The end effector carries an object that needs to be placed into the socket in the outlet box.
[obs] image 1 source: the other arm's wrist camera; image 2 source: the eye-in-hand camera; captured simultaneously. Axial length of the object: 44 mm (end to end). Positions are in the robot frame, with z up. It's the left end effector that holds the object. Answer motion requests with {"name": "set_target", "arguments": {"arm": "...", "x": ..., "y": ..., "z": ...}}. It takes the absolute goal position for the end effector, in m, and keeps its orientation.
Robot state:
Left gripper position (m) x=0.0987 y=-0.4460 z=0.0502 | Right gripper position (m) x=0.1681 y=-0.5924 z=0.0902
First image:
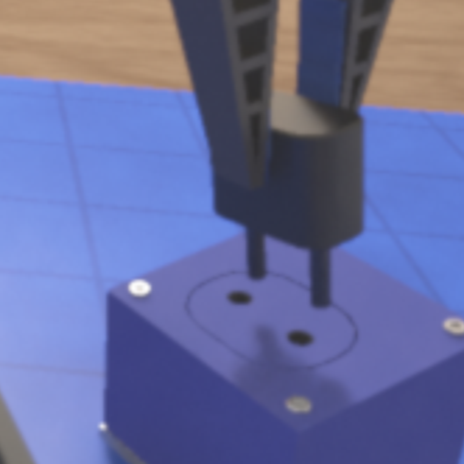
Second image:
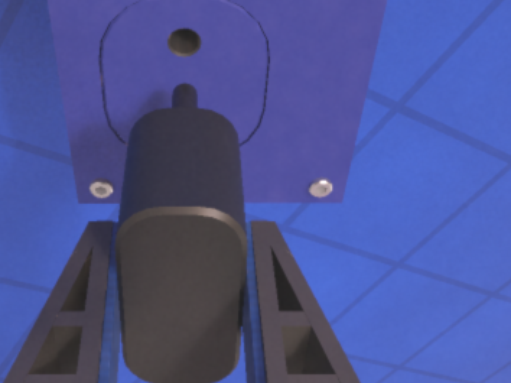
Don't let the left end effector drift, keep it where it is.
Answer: {"name": "set_target", "arguments": {"arm": "left", "x": 0.0987, "y": -0.4460, "z": 0.0502}}
